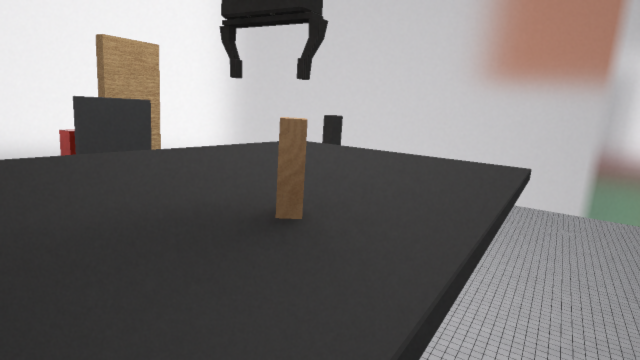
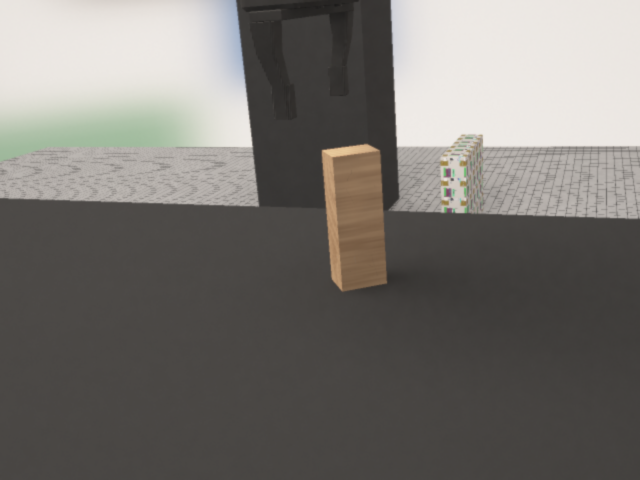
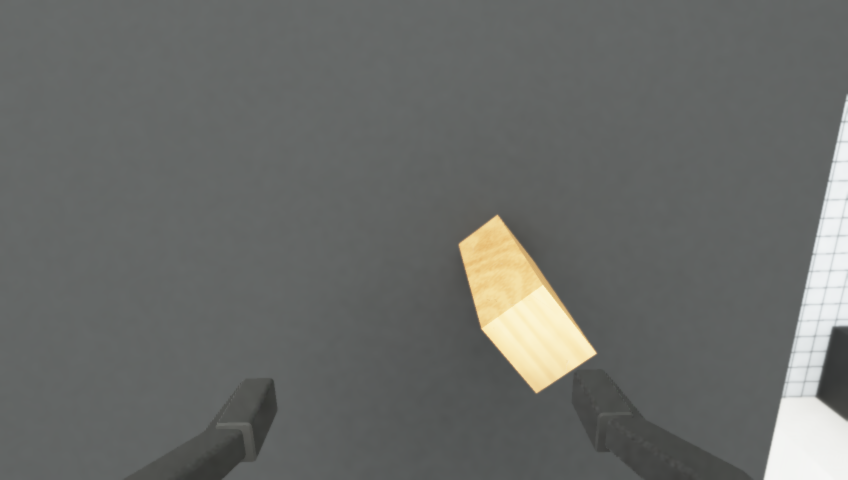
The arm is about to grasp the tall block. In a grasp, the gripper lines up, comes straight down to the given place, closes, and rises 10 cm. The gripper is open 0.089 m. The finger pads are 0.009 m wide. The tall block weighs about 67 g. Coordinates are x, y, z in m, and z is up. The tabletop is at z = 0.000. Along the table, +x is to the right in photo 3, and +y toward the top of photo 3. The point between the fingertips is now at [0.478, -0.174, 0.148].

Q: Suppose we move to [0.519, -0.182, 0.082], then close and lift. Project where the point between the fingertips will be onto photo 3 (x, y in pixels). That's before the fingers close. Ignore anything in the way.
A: [515, 317]

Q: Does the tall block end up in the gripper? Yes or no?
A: Yes

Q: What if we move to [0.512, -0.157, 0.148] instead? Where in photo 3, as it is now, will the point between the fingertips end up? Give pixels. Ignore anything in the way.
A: [541, 339]

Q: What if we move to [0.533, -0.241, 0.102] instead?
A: [549, 462]

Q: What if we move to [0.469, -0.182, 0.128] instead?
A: [397, 378]

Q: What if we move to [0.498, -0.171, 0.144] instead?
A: [491, 376]

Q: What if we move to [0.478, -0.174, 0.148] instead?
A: [425, 390]

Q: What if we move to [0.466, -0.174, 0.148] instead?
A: [383, 391]

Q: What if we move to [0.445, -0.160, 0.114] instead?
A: [330, 303]

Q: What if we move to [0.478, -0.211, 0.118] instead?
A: [423, 428]
